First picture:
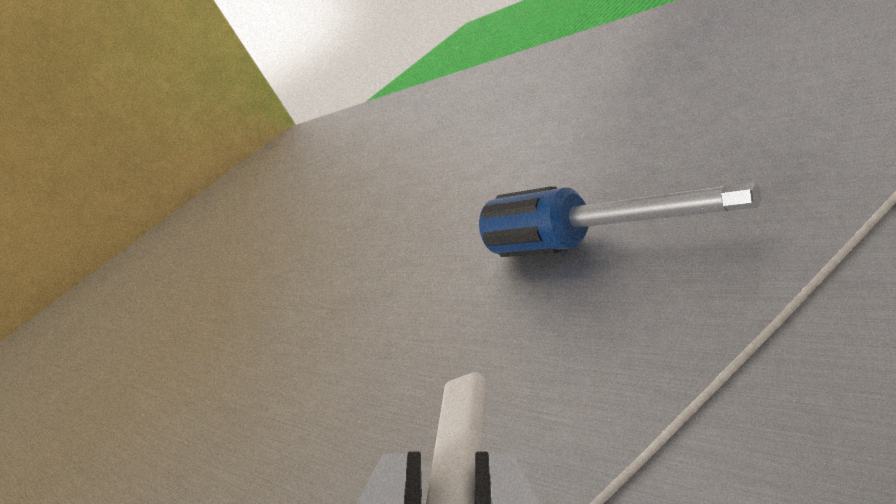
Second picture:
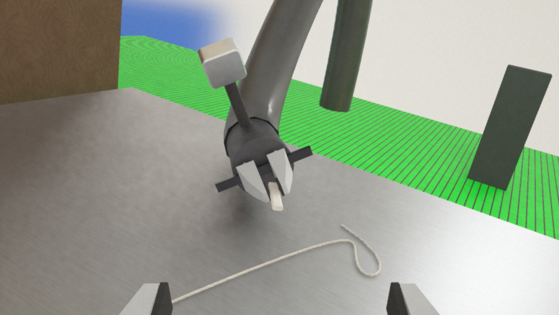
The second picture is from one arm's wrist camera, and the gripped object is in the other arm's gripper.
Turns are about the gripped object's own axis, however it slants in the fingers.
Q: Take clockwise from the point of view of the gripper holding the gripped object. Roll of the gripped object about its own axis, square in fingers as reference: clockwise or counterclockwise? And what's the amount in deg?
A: Counterclockwise, 29°

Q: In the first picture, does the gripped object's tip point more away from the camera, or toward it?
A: Away

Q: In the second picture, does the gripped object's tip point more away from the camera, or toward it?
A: Toward
